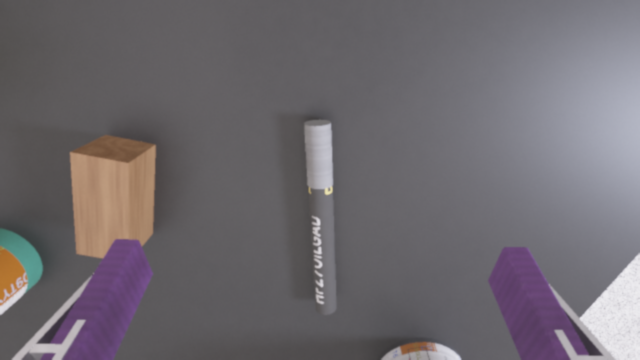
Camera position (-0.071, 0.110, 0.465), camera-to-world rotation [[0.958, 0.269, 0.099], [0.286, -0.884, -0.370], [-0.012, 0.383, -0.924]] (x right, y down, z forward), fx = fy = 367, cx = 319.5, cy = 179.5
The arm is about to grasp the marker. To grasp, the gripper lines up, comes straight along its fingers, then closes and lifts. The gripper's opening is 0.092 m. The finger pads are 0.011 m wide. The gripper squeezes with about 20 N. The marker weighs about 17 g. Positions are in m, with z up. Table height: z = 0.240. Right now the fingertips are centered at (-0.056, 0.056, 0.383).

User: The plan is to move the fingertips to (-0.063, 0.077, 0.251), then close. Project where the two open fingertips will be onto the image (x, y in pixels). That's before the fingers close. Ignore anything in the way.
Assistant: (241, 90) and (401, 93)

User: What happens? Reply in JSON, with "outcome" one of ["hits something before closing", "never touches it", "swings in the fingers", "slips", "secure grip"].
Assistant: {"outcome": "never touches it"}
